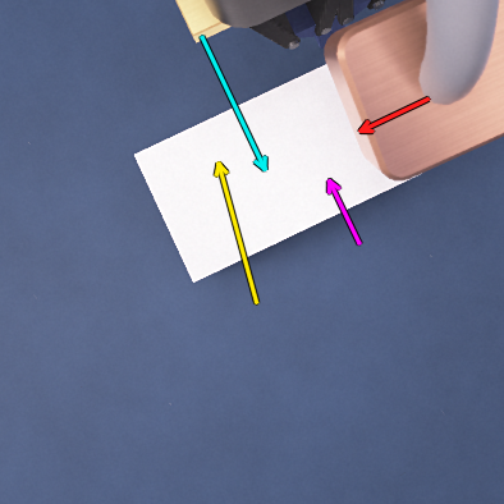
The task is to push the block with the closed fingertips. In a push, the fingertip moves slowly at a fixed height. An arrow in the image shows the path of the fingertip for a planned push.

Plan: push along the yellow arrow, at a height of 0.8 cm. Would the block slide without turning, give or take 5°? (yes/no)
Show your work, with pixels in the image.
The push goes from (256, 302) to (218, 163).
In the image, it goes mostly up.
The center of mass is at (283, 169).
The push's line passes left of the center of mass.
Pushing up, left of the center of mass, turns it clockwise.
Answer: no
